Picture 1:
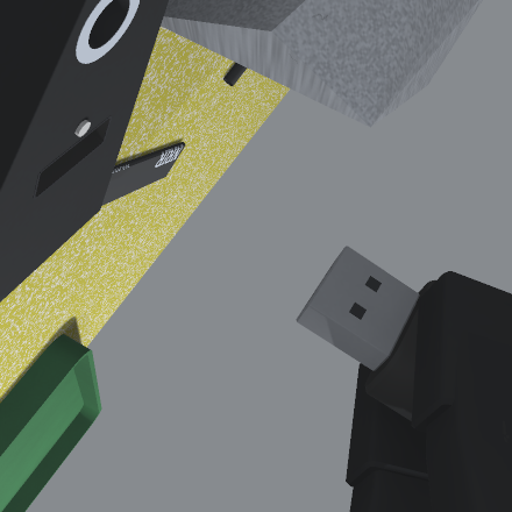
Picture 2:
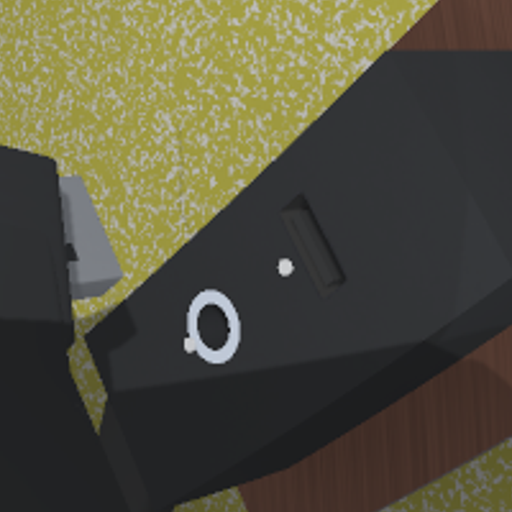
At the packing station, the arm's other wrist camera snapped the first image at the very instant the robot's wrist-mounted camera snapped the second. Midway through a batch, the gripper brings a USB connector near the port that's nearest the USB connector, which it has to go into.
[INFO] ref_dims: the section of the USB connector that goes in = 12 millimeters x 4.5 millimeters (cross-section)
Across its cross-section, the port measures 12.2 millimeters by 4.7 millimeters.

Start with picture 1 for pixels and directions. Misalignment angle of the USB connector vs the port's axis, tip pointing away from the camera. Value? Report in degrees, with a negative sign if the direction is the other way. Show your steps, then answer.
Tip at (321, 281)
10 mm back along its center line: (385, 324)
If it were straight, that would be at (385, 324)
The difference has a component of 0.0 px away from the camera
At about 0.96 px/mm, that's 0.0 / 0.96 = 0.0 mm
Its back end leans asin(0.0 / 10) = 0° that way
Answer: 0

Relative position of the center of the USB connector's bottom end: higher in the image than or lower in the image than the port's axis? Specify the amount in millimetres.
Higher, 3.6 mm

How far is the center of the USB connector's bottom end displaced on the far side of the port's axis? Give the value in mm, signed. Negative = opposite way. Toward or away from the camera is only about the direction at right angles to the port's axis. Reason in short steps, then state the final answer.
Picture 1: tip at (321, 281), port at (73, 156)
Picture 2: tip at (92, 235), port at (312, 245)
Let g be the gap along the axis, d the offset away from picture 1's camera, and s the offset downward in picture 1
s ≈ -3.6 mm
In picture 1 it looks 31.2 mm out along the axis: 0.96 g + 0.28 d + 0.01 s = 31.2
In picture 2 it looks -4.7 mm across the axis (down is positive): -0.88 d + 0.47 s = -4.7
Solving: g = 31.5 mm, d = 3.4 mm
Answer: 3.4
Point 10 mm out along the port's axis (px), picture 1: (150, 206)
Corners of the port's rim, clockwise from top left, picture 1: (40, 172), (110, 116), (102, 142), (34, 198)
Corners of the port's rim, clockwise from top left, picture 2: (278, 212), (302, 191), (347, 280), (322, 299)
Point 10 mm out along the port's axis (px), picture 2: (255, 255)
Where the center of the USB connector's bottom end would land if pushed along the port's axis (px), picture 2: (296, 208)
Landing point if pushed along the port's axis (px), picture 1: (99, 136)
